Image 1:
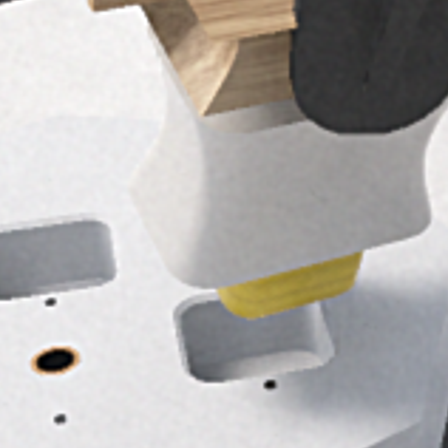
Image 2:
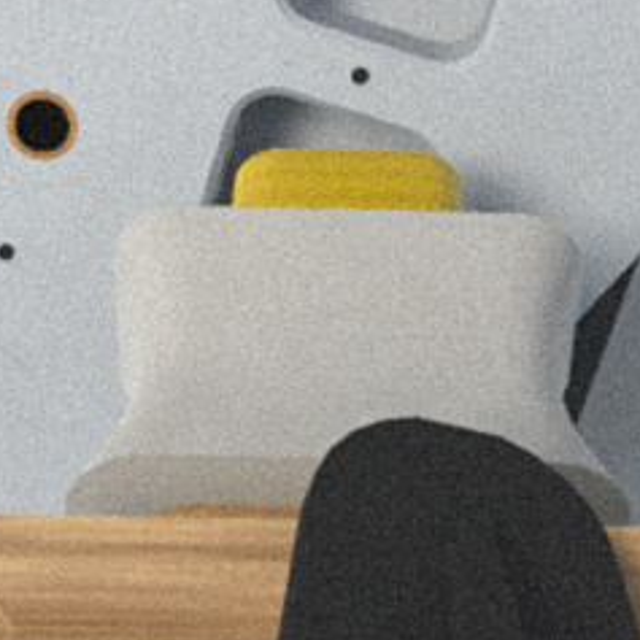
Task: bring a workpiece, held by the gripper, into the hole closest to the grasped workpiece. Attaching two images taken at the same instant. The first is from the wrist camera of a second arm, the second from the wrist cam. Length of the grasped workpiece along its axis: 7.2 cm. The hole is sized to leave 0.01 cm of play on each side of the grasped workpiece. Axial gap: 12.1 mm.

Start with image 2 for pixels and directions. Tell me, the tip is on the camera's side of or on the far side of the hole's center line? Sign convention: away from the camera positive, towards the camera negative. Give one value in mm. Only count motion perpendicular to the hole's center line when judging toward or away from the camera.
-2

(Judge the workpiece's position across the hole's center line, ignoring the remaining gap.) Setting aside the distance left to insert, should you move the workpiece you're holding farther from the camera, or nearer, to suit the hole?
Farther

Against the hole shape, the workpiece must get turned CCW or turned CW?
CW

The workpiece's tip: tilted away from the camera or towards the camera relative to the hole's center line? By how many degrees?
19° towards

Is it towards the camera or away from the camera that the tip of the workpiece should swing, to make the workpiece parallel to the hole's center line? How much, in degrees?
19° away
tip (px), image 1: [270, 256]
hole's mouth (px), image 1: [255, 329]
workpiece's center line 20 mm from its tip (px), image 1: [288, 171]
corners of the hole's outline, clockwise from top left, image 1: [175, 301], [312, 280], [339, 359], [192, 383]
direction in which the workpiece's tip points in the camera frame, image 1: [-0.20, 0.68, 0.70]
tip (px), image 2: [346, 236]
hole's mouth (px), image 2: [315, 213]
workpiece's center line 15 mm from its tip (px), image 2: [346, 329]
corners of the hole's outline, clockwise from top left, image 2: [246, 84], [447, 149], [382, 339], [186, 276]
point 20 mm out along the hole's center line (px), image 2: [300, 268]
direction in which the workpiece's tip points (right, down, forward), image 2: [0.00, -0.53, 0.84]
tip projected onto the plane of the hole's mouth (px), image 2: [352, 205]
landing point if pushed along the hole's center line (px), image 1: [275, 318]

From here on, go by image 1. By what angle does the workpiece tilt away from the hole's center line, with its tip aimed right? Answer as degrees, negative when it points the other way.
-11

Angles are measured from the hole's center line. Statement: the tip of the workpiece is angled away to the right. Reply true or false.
false
